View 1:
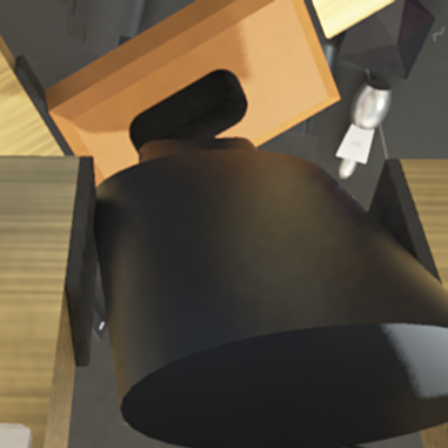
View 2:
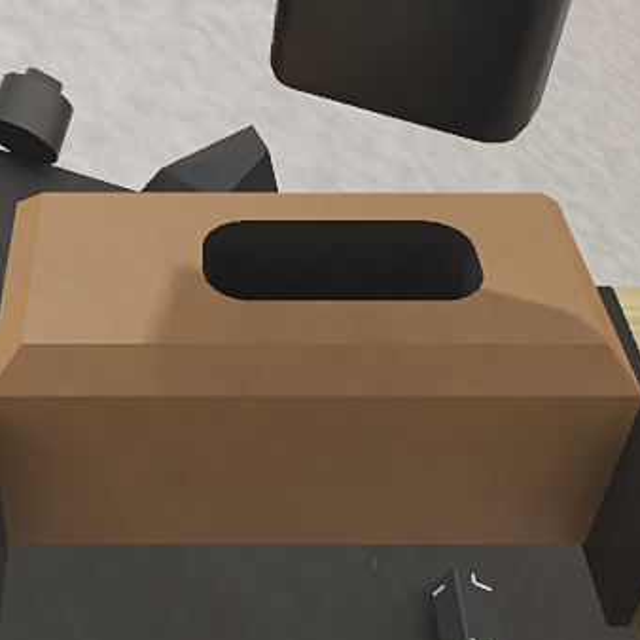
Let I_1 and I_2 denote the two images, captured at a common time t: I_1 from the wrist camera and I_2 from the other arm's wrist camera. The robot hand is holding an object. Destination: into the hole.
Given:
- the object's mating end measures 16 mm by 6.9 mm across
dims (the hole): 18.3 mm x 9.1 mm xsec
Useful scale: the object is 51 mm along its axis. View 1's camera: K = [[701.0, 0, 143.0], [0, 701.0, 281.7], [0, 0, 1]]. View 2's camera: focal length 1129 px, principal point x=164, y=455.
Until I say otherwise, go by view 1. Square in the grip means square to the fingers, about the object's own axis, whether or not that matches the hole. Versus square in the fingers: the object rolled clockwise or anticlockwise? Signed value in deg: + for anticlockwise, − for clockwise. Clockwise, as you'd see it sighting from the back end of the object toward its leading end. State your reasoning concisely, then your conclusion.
Across its leading end, its midline runs from x=140, y=164 to x=249, y=158
Square in the fingers, that would run from x=140, y=163 to x=249, y=159
So it's rolled about 1° anticlockwise
=> 1

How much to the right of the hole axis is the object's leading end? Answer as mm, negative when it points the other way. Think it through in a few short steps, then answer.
Leading end at x=195, y=161, hole at x=188, y=119
Gap along the axis ≈ 10.8 mm
Pushed straight in, it lands at x=178, y=139
Its miss has a component of 9.1 px to the left
Scale that way ≈ 6.53 px/mm
Offset = 9.1 / 6.53 = 1.4 mm
=> -1.4

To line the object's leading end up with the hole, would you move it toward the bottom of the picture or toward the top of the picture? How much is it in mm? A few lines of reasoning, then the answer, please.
Leading end at x=195, y=161, hole at x=188, y=119
Gap along the axis ≈ 10.8 mm
Pushed straight in, it lands at x=178, y=139
Its miss has a component of 20.0 px toward the bottom of the picture
Scale that way ≈ 6.58 px/mm
Offset = 20.0 / 6.58 = 3.0 mm
=> Up, 3.0 mm

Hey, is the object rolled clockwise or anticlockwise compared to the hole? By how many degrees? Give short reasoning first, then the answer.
Across its leading end, its midline runs from x=140, y=164 to x=249, y=158
Matched to the hole, that would run from x=146, y=188 to x=245, y=134
So it's rolled about 27° clockwise
=> Clockwise, 27 deg

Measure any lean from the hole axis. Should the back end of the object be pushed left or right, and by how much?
Right, 2°

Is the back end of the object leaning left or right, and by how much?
Left, 2°

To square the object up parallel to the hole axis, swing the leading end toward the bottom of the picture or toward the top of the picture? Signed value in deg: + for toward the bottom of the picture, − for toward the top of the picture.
1
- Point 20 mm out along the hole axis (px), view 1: x=224, y=160
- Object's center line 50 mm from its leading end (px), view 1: x=319, y=381
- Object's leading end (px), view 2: x=400, y=91
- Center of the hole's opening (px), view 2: x=340, y=259
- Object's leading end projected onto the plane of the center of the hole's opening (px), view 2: x=376, y=241
